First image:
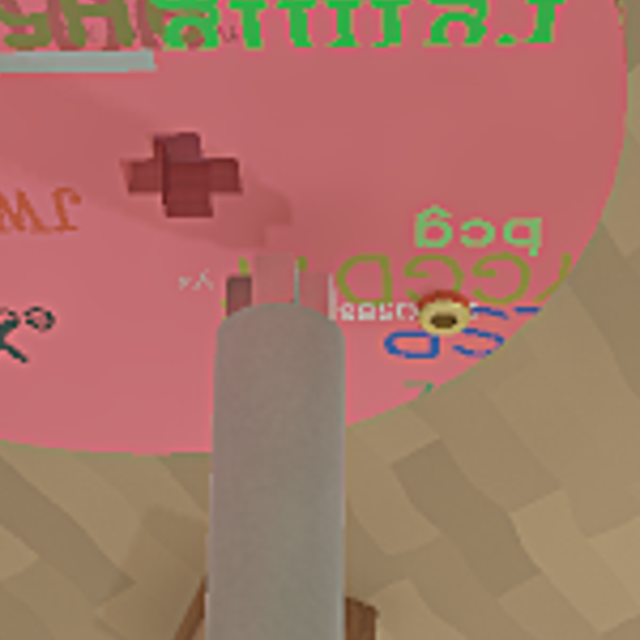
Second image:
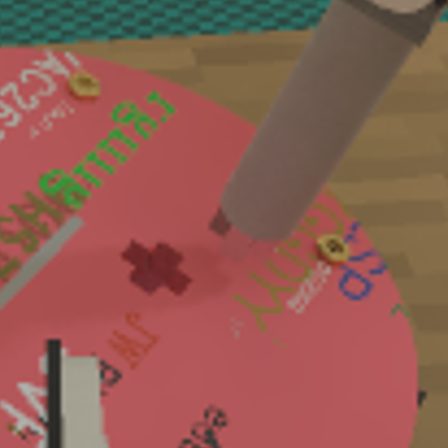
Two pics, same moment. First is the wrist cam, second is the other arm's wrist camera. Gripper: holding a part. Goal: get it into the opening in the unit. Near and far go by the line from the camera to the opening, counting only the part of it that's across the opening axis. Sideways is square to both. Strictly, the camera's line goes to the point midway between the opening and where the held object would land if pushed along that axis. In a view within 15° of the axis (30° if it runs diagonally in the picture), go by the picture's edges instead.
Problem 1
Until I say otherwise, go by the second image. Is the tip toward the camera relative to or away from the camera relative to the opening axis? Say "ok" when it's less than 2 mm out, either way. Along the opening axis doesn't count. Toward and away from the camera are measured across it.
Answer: Away

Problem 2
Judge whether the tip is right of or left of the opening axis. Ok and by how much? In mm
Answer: Right, 8 mm

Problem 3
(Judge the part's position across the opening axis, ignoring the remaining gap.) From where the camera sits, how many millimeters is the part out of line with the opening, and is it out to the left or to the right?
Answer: 8 mm, to the right
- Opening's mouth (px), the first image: (181, 176)
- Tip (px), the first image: (281, 284)
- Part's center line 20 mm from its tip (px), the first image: (277, 493)
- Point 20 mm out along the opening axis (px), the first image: (169, 383)
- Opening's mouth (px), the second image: (156, 267)
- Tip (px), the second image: (241, 239)
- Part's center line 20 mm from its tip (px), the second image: (308, 130)
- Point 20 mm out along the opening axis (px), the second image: (211, 160)
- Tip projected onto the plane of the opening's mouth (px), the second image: (225, 265)
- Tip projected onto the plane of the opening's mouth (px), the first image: (283, 233)
